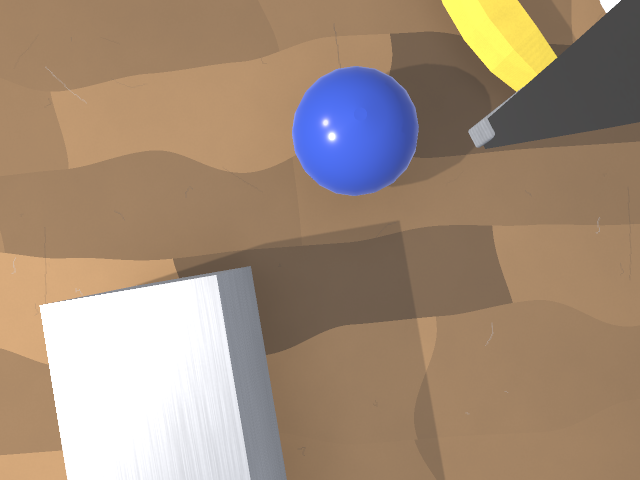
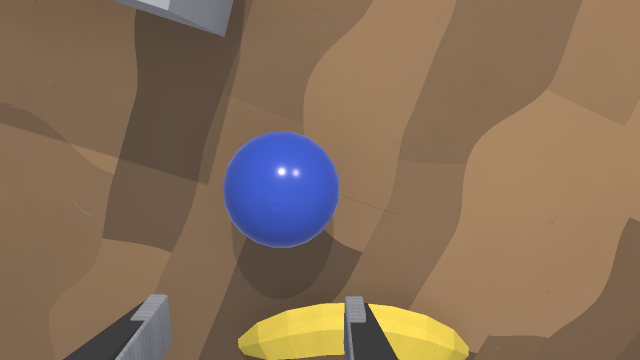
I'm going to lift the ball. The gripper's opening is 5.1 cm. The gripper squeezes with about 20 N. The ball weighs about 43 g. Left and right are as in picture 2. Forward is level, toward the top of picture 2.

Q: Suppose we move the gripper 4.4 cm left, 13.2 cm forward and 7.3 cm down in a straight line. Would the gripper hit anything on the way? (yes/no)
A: yes
